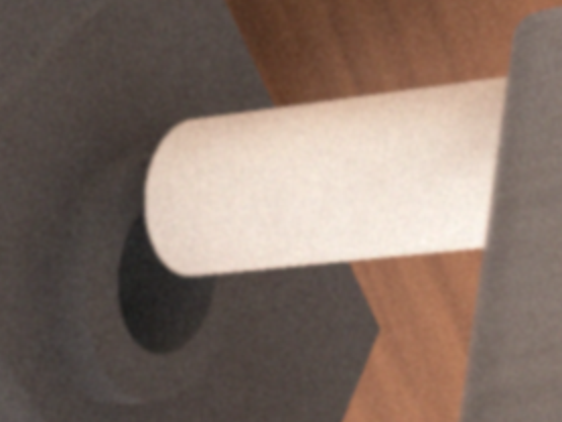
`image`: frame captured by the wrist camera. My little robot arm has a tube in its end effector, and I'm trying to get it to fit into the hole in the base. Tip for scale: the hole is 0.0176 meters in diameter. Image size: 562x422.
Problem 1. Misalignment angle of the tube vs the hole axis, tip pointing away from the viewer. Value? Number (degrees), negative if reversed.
0
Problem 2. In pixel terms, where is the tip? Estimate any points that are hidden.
x=196, y=195
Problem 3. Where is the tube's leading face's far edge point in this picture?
x=240, y=193
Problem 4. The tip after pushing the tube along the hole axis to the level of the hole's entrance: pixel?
x=163, y=199
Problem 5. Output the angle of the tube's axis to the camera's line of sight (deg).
53
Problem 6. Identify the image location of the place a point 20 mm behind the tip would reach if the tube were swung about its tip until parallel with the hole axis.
x=349, y=177
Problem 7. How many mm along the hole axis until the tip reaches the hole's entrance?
4.5 mm
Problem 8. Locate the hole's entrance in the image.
x=170, y=271
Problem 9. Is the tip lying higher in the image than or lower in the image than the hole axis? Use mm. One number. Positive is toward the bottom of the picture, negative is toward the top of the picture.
-8.0
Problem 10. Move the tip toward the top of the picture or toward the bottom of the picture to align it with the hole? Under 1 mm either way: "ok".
down
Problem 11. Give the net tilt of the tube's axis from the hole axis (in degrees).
0
